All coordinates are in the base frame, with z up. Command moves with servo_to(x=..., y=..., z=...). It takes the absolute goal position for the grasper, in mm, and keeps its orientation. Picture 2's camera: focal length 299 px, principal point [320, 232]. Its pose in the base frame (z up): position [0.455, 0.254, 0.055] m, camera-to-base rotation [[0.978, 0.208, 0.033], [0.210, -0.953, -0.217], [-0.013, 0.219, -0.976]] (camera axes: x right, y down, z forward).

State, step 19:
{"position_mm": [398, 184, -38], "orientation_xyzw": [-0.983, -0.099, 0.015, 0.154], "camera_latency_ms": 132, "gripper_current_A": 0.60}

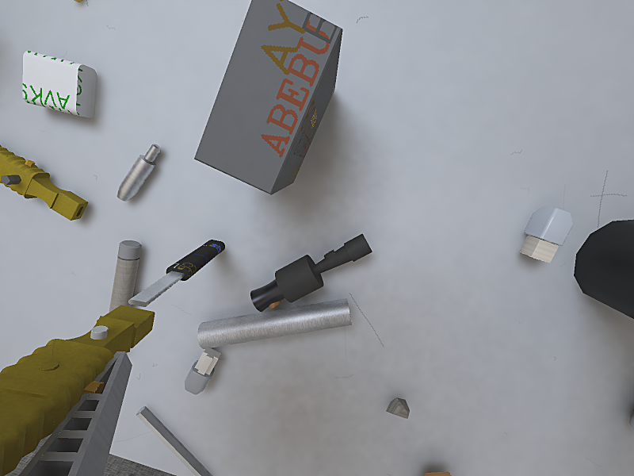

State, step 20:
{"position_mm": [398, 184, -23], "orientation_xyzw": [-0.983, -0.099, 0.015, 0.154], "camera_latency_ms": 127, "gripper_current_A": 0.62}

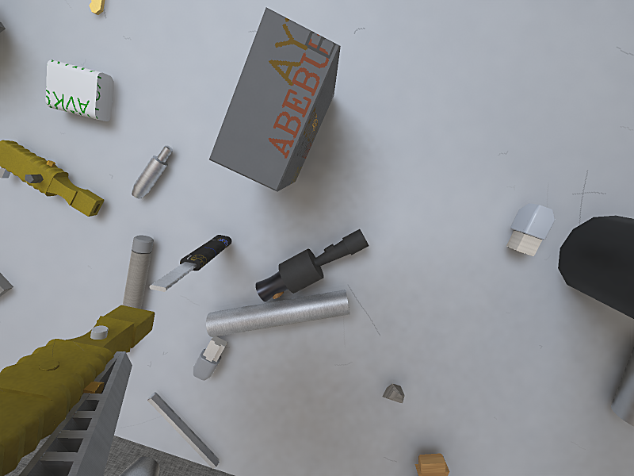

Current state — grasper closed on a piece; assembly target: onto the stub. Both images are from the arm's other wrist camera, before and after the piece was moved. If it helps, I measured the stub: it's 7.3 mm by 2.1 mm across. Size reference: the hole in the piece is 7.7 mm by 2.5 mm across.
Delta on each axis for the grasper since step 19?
[0, 0, 15]
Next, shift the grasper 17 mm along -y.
servo_to(x=398, y=167, z=-23)
